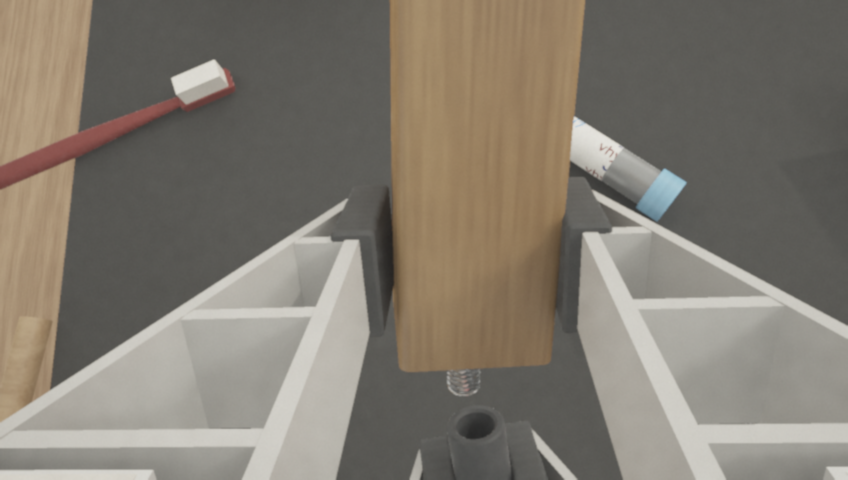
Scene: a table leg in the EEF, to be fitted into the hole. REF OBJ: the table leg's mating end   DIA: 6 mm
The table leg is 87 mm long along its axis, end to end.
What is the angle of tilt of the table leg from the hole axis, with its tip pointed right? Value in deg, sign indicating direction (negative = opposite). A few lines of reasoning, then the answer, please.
Tip at [463, 386]
50 mm back along its center line: [473, 112]
If it were straight, that would be at [419, 116]
The difference has a component of 53.3 px right
At about 6.76 px/mm, that's 53.3 / 6.76 = 7.9 mm
Its rear end leans asin(7.9 / 50) = 9° that way, so its tip points left
Final answer: -9
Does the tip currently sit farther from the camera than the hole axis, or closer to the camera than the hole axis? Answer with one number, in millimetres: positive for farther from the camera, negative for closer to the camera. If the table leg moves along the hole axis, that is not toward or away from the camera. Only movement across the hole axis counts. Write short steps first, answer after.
Tip at [463, 386], hole at [475, 423]
Gap along the axis ≈ 10.4 mm
Pushed straight in, it lands at [470, 430]
Its miss has a component of 6.7 px closer to the camera
Scale that way ≈ 3.64 px/mm
Offset = 6.7 / 3.64 = 1.8 mm
Final answer: -1.8
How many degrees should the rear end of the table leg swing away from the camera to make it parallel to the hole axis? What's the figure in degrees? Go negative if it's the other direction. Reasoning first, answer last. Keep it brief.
If it were straight, the table leg would be seen about 52° from end-on
It's seen about 52° from end-on
Its rear end leans 52 - 52 = 0°
Final answer: 0
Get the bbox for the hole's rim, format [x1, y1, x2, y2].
[455, 410, 494, 437]
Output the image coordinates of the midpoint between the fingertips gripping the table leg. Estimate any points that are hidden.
[469, 228]
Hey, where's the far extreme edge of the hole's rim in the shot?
[473, 410]
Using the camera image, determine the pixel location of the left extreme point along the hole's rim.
[455, 426]
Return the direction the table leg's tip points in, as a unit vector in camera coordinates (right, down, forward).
[0.00, 0.91, 0.42]
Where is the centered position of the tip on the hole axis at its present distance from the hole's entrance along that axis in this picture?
[468, 379]
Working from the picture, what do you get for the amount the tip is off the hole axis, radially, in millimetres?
2.1 mm
